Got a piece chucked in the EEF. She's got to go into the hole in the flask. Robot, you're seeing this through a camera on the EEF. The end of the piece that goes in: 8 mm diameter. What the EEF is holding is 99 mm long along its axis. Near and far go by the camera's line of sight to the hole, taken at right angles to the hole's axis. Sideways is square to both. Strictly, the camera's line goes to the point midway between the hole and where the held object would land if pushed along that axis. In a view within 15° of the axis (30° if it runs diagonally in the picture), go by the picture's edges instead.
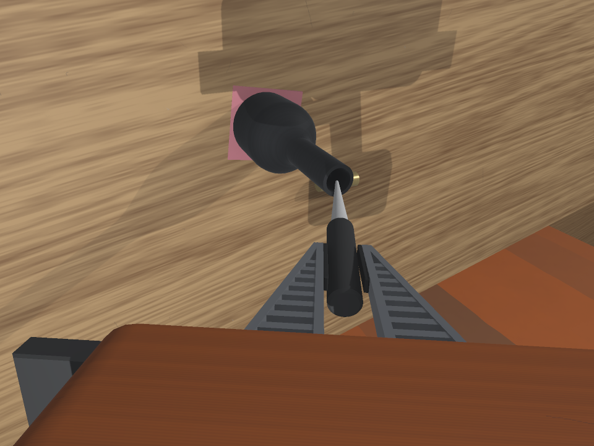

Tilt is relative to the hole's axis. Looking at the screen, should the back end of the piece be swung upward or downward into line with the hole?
upward
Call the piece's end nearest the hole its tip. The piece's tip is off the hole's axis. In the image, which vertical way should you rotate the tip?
Down
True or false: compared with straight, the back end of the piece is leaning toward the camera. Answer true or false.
true
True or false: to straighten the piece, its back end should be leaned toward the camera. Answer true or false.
false
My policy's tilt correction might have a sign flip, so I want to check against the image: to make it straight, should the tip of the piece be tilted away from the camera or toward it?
The tip should be tilted toward the camera.
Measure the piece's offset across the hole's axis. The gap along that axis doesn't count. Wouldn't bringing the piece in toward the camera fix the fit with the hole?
No
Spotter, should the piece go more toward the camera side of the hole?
No
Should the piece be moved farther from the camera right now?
Yes
